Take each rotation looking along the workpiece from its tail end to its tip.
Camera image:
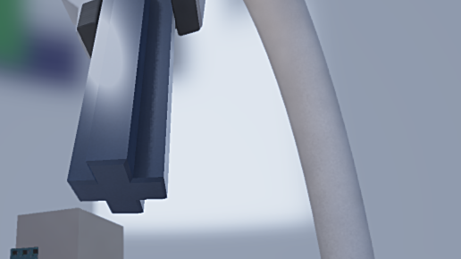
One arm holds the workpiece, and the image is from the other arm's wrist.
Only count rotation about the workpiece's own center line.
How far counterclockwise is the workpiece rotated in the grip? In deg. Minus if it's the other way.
8
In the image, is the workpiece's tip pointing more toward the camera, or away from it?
toward
